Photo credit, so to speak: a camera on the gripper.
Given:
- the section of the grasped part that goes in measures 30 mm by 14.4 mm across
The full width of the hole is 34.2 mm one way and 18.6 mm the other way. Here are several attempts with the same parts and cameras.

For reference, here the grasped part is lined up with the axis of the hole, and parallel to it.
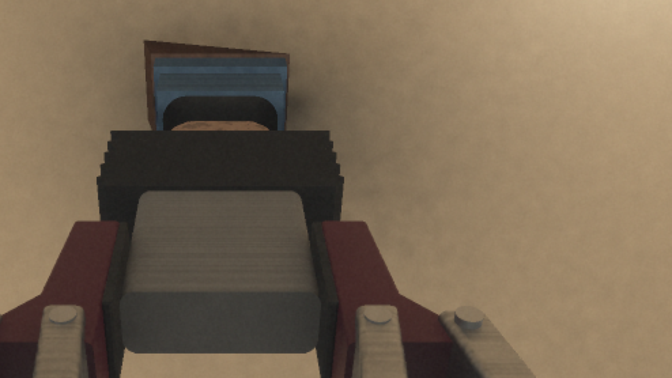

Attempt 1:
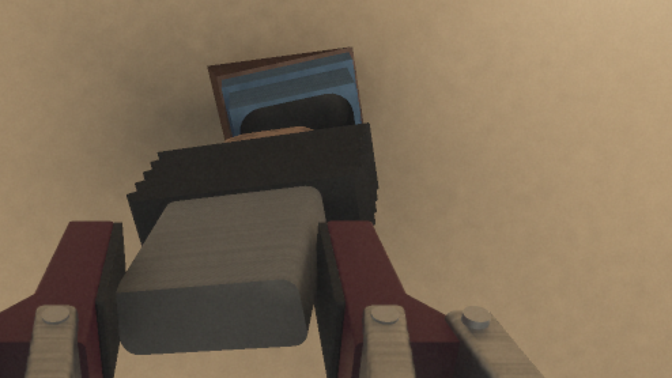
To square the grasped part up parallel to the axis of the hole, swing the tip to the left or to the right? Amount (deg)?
left, 11 degrees
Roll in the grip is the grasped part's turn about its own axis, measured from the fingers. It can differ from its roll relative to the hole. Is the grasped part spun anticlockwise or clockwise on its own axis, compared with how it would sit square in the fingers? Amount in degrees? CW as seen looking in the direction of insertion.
anticlockwise, 13 degrees
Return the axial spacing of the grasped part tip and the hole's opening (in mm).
12.1 mm

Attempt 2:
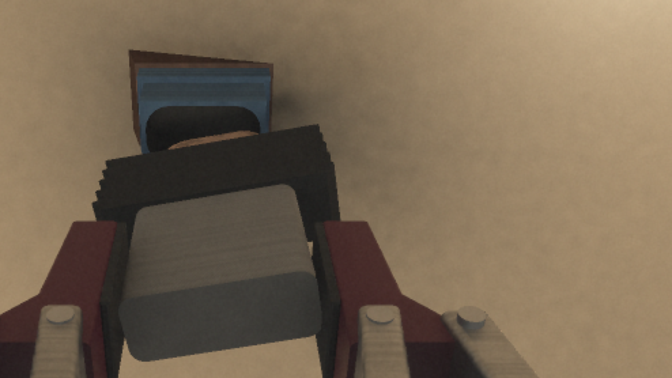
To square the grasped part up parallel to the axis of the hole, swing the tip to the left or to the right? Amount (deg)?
right, 1 degree
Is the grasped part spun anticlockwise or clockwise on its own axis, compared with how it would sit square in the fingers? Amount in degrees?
anticlockwise, 10 degrees
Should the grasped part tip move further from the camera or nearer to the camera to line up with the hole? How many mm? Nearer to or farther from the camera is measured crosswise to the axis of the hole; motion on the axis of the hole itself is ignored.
nearer, 1.7 mm
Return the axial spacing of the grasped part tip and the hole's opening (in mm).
9.9 mm

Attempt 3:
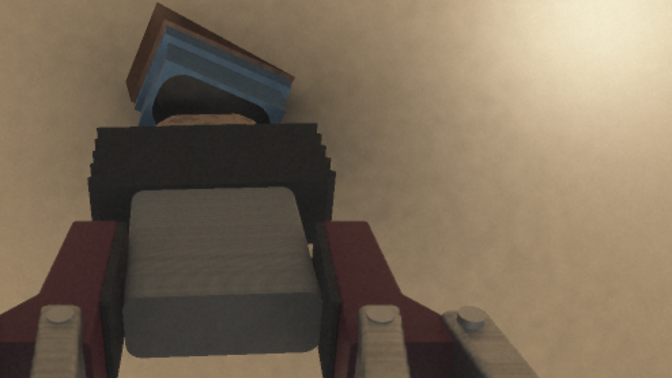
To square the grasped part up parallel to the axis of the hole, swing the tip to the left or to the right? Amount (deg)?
right, 3 degrees
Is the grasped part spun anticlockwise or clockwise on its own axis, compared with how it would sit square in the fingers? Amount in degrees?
0 degrees
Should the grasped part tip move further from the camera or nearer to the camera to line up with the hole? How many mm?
nearer, 2.8 mm
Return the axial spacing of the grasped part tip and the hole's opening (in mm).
4.3 mm

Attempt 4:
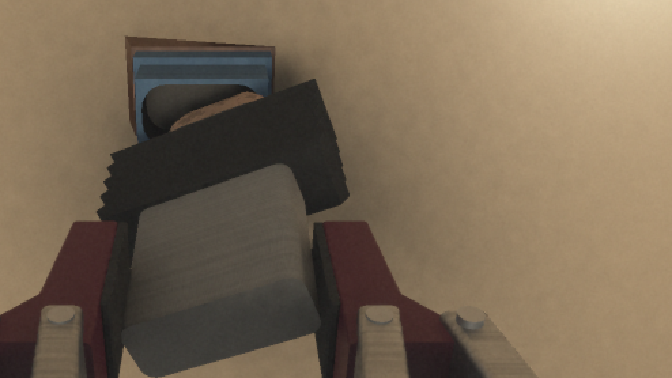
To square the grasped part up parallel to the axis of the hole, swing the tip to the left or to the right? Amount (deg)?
0 degrees
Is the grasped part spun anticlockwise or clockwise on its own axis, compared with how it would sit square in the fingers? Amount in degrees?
anticlockwise, 22 degrees
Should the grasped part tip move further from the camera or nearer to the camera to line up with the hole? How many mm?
nearer, 0.4 mm
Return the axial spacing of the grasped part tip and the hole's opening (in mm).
2.4 mm

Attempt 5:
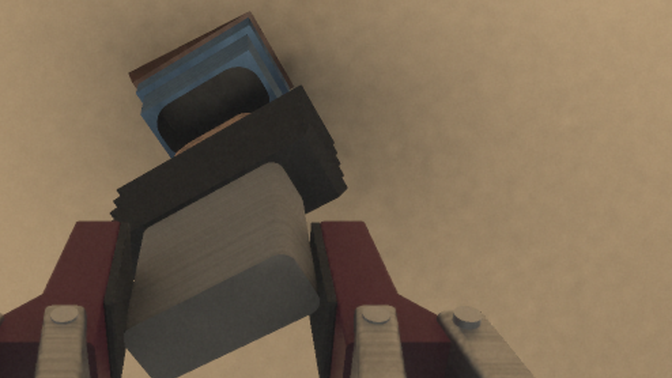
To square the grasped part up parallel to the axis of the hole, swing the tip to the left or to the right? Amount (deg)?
left, 1 degree
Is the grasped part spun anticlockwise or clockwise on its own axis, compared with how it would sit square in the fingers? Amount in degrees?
anticlockwise, 31 degrees
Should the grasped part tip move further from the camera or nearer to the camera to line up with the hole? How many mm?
nearer, 5.6 mm
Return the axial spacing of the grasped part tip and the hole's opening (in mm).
10.8 mm

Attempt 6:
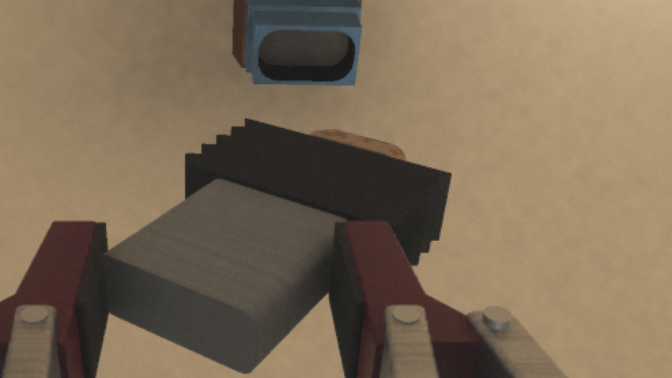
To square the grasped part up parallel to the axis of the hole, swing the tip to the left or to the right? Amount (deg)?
left, 31 degrees
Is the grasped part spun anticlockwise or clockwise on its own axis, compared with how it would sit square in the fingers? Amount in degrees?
clockwise, 1 degree
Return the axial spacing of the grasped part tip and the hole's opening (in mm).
76.5 mm

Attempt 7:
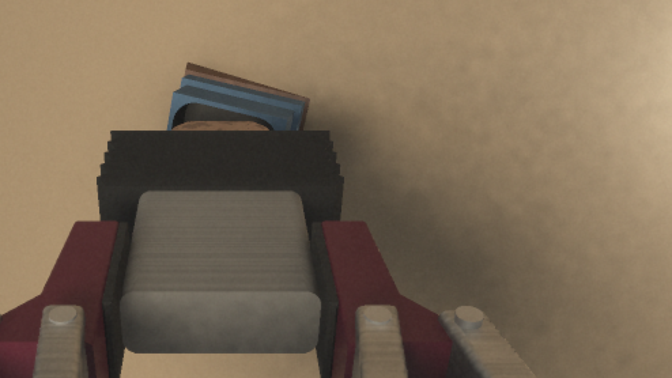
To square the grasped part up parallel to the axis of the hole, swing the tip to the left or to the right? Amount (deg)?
right, 13 degrees
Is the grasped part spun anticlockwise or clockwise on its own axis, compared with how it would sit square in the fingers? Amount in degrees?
0 degrees
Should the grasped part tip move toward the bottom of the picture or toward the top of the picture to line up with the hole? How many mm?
down, 4.5 mm
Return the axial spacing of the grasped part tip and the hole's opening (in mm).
22.4 mm
